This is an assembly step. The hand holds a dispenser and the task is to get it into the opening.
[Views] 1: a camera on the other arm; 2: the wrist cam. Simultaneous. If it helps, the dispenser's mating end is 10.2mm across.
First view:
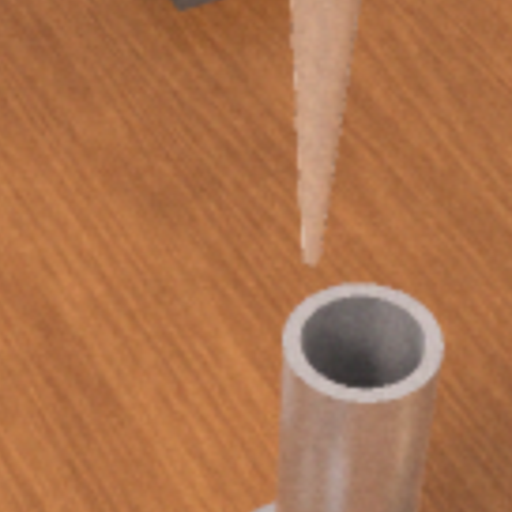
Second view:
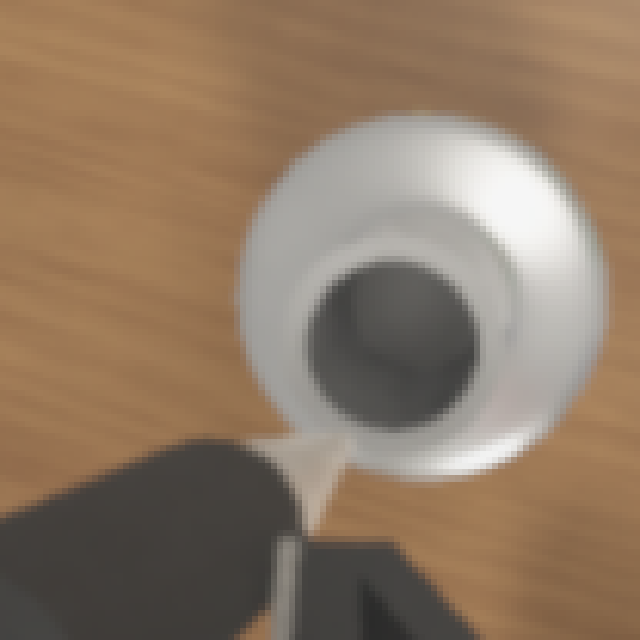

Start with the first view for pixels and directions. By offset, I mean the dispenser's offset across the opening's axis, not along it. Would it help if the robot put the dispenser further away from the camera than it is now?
Yes
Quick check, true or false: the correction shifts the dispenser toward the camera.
False
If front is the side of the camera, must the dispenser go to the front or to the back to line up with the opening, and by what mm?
To the back, 2.8 mm.
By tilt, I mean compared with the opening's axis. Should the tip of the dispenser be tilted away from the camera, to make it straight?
Yes
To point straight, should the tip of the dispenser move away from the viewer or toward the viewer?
away
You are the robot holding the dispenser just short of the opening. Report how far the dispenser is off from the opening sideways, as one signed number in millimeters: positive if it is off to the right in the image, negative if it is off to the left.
-7.0 mm
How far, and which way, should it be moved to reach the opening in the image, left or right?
7.0 mm right
